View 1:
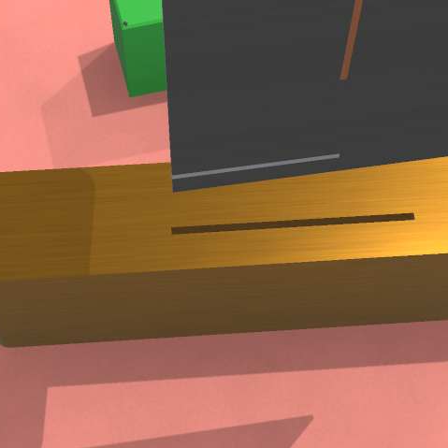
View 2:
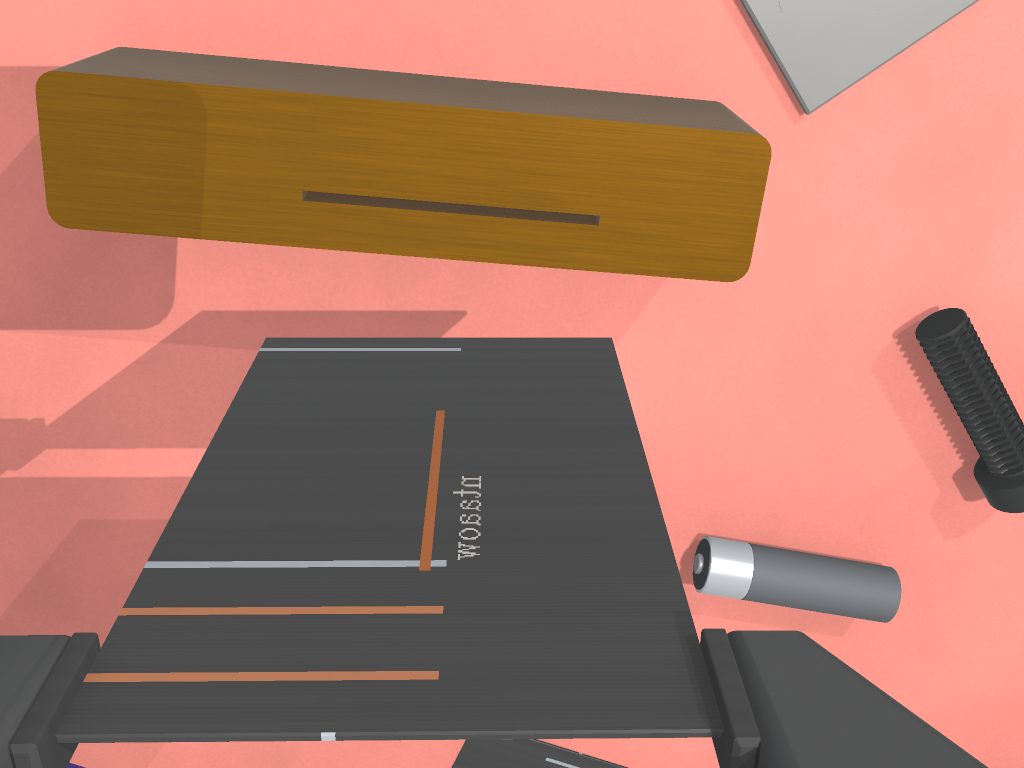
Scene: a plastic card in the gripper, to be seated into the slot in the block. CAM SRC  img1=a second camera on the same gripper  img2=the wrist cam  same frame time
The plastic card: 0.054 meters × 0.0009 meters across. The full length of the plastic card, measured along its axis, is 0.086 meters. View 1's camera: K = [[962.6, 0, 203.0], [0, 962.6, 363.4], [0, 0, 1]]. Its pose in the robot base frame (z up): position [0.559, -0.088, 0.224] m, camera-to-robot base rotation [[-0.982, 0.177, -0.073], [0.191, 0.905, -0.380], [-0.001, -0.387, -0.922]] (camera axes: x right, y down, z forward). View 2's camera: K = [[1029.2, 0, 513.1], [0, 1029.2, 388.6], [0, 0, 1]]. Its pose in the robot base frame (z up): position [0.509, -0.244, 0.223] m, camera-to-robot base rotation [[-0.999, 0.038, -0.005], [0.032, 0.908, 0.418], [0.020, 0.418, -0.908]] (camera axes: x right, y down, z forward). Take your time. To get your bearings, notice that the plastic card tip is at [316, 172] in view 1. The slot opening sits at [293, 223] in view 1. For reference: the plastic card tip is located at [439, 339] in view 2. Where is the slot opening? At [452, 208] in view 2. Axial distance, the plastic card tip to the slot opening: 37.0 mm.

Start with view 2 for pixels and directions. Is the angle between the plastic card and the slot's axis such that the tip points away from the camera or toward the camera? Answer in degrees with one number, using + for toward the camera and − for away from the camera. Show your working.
Tip at [439, 339]
50 mm back along its center line: [419, 505]
If it were straight, that would be at [419, 505]
The difference has a component of 0.0 px toward the camera
At about 7.64 px/mm, that's 0.0 / 7.64 = 0.0 mm
Its rear end leans asin(0.0 / 50) = 0° that way
So: 0
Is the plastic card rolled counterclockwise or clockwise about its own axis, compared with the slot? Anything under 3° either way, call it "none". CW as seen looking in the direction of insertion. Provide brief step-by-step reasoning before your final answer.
Across its tip, its midline runs from [275, 339] to [602, 339]
Matched to the slot, that would run from [274, 326] to [601, 352]
So it's rolled about 5° counterclockwise
So: Counterclockwise
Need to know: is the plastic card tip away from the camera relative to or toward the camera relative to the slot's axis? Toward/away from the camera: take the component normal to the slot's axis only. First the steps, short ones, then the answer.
View 2: tip at [439, 339], slot at [452, 208]
View 1: tip at [316, 172], slot at [293, 223]
Let g be the gap along the axis, d the offset away from view 2's camera, and s the offset to the right in view 2
s ≈ 0.7 mm
In view 2 it looks 20.4 mm out along the axis: 0.26 g + 0.97 d - 0.01 s = 20.4
In view 1 it looks 10.0 mm out along the axis: 0.52 g - 0.84 d + 0.16 s = 10.0
Solving: g = 37.0 mm, d = 11.1 mm
So: Away
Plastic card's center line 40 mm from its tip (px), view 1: [346, 16]
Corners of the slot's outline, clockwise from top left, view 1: [173, 227], [411, 212], [412, 220], [173, 234]
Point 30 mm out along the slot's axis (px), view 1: [306, 143]
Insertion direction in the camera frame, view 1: [0.00, 0.39, 0.92]
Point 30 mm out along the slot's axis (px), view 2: [445, 257]
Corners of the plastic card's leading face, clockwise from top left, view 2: [275, 337], [602, 337], [602, 342], [275, 342]
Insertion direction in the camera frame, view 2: [-0.02, -0.42, 0.91]
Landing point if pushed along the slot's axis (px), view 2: [448, 266]
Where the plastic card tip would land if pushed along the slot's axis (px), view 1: [298, 267]
